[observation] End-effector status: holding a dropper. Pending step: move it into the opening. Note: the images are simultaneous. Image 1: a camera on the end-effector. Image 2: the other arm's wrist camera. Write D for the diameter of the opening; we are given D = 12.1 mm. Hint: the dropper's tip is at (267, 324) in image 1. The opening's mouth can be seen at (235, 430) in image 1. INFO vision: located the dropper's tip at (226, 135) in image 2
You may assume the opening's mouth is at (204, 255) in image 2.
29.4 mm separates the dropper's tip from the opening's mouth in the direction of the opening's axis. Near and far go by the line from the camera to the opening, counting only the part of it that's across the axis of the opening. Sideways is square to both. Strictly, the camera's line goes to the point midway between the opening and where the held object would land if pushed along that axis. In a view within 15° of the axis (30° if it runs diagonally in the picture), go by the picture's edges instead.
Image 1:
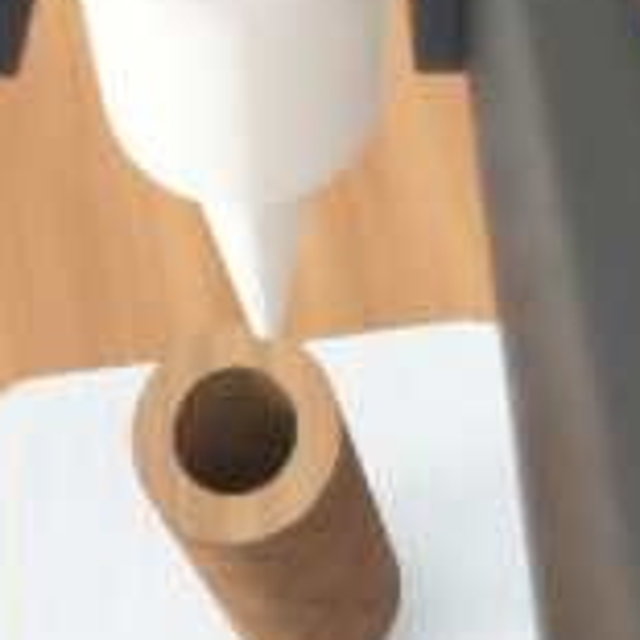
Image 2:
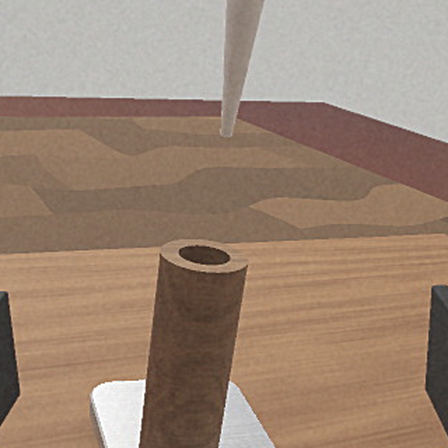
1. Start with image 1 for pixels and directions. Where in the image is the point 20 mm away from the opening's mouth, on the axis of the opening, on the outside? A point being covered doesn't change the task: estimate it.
(198, 357)

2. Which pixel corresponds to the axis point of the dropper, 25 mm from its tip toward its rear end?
(258, 214)

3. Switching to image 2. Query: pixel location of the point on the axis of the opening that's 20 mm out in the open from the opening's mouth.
(216, 170)

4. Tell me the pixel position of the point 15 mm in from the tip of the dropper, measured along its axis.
(236, 61)

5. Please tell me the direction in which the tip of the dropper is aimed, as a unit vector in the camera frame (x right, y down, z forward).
[-0.14, 0.86, 0.49]

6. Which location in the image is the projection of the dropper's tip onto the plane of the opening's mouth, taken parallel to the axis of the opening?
(207, 267)

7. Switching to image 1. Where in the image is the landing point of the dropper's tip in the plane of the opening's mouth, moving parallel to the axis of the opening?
(313, 435)

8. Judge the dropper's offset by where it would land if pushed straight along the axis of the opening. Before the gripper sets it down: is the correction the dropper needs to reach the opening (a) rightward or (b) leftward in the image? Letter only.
b

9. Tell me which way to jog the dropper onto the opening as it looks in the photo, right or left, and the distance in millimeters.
Left, 6 millimeters

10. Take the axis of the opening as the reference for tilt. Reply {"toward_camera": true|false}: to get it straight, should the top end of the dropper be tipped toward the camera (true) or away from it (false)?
{"toward_camera": false}

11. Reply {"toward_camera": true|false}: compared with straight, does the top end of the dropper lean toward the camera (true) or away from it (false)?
{"toward_camera": true}

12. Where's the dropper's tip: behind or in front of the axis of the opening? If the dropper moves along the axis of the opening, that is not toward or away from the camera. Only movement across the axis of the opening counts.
in front

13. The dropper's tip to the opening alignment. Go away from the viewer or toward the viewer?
away

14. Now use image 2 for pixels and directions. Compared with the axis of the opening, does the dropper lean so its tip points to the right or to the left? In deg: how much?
0 degrees
